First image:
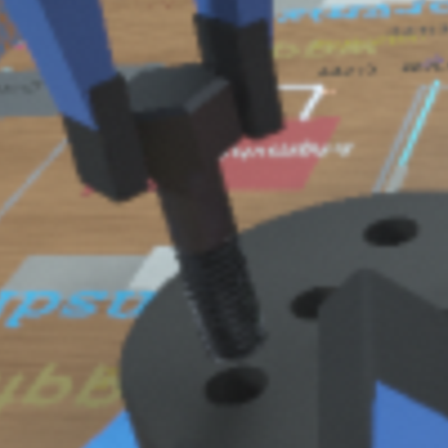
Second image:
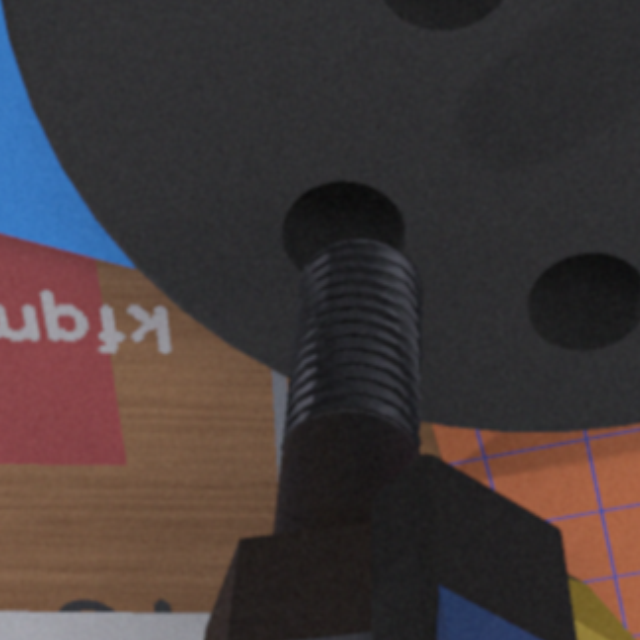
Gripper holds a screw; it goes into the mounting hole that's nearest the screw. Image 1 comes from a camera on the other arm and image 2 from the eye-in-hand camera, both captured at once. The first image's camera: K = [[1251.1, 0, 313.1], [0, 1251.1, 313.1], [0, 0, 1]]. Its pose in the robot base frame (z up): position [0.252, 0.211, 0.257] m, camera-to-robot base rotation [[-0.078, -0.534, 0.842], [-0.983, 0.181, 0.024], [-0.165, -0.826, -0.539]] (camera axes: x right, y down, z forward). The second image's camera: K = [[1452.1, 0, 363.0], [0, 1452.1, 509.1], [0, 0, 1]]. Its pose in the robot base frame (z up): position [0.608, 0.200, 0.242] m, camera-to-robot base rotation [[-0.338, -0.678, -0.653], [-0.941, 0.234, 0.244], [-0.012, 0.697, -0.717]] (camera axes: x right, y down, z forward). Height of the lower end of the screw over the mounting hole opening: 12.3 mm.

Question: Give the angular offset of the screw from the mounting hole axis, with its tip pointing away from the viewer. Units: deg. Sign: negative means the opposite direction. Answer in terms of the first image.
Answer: 1
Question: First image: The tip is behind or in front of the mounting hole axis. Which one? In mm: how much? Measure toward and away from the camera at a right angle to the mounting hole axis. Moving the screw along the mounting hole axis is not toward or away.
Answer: 0.5 mm in front
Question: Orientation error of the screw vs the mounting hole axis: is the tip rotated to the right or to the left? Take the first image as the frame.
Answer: right
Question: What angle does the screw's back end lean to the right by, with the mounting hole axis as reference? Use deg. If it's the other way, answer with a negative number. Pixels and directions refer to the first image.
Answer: -2
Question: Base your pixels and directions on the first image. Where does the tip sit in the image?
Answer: x=235, y=344
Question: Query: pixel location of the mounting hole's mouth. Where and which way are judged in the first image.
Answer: x=236, y=385
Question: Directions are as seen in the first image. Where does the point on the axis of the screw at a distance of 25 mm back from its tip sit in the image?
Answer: x=211, y=259
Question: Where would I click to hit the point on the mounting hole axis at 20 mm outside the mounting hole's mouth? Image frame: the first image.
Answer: x=219, y=319
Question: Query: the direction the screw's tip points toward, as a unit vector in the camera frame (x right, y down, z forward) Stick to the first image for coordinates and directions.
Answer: [0.19, 0.81, 0.56]
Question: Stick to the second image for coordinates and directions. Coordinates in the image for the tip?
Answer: x=360, y=285
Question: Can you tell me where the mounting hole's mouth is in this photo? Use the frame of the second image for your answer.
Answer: x=344, y=235
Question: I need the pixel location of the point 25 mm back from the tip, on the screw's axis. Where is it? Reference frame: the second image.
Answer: x=352, y=418
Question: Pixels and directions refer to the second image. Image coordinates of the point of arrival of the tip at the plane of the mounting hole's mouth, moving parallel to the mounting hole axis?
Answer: x=361, y=231
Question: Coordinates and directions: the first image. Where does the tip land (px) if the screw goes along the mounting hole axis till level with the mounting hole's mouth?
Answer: x=245, y=384
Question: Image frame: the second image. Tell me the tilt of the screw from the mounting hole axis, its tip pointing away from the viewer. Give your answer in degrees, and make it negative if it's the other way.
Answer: -2
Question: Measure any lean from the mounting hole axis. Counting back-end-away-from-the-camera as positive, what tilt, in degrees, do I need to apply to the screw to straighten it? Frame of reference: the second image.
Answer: -2 degrees
